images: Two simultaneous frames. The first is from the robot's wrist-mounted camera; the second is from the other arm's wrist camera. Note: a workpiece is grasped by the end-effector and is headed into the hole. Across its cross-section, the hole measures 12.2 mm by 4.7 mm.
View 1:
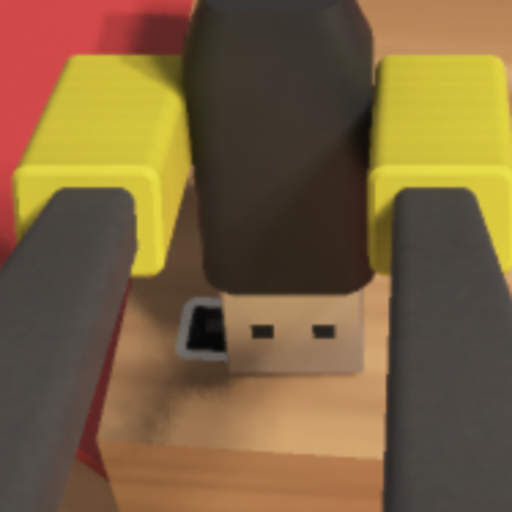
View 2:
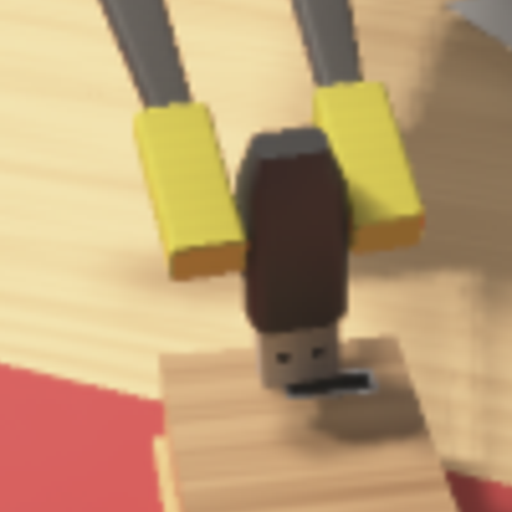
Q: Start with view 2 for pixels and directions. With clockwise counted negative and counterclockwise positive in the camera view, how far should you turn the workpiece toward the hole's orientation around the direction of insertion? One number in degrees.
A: -5.6°

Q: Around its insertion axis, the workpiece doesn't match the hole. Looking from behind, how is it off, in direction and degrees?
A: Counter-clockwise by 5.6°

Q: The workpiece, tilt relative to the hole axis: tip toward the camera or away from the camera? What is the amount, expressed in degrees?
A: away, 9.1°

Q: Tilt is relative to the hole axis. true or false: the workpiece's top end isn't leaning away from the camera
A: true

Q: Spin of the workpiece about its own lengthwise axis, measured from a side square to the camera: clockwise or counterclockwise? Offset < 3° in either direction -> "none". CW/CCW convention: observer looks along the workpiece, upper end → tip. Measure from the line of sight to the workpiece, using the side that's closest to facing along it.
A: counterclockwise

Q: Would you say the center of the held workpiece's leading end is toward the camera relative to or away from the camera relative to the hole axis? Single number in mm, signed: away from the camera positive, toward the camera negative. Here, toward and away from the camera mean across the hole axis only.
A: +1.9

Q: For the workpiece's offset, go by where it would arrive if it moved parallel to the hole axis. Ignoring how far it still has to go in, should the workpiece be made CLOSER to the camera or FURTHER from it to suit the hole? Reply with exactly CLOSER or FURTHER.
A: CLOSER
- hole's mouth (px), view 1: (256, 331)
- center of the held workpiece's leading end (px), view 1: (297, 354)
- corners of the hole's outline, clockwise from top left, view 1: (193, 305), (326, 313), (320, 358), (185, 350)
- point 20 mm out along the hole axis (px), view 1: (231, 200)
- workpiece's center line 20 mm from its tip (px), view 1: (287, 194)
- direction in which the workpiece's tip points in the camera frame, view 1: [0.00, 0.75, 0.66]
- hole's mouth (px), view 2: (329, 384)
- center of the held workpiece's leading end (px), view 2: (299, 373)
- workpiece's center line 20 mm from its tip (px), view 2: (294, 269)
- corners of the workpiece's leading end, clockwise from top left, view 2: (255, 370), (334, 357), (342, 376), (263, 390)
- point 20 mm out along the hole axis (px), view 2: (326, 268)
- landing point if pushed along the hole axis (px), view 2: (299, 377)
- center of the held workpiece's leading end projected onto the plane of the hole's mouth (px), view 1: (297, 358)
